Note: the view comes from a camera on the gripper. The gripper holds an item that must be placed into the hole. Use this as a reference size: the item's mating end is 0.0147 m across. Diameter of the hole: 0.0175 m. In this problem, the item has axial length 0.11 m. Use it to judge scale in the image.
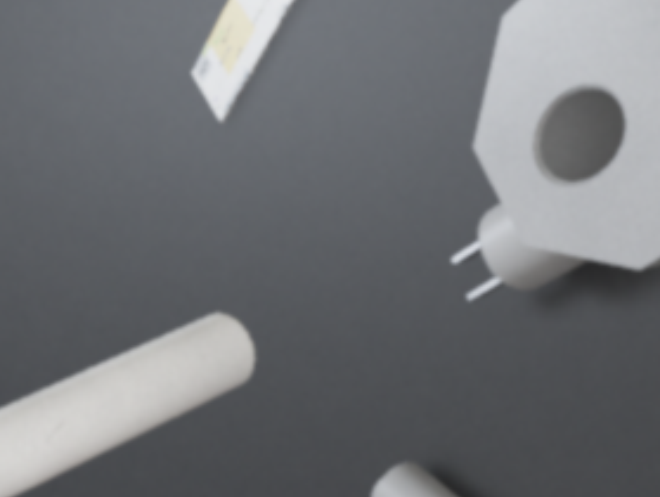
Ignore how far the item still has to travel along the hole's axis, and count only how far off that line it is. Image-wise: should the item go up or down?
Up
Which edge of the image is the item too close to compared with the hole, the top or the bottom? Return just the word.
bottom
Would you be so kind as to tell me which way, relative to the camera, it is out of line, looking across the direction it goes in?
Away from the camera
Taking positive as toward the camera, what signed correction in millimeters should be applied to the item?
+13.4 mm
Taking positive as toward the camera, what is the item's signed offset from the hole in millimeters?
-13.4 mm
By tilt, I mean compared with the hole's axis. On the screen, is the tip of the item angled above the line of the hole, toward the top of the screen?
Yes
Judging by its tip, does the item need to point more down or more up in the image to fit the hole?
down
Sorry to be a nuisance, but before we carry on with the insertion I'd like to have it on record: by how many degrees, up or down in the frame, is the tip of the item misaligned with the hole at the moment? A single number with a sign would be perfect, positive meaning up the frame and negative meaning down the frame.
+10.0°
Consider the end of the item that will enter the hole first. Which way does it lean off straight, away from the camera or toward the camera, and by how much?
Away from the camera, 6.0°
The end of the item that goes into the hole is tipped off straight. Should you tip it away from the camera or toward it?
toward
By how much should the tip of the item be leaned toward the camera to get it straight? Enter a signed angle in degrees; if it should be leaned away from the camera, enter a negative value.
6.0°
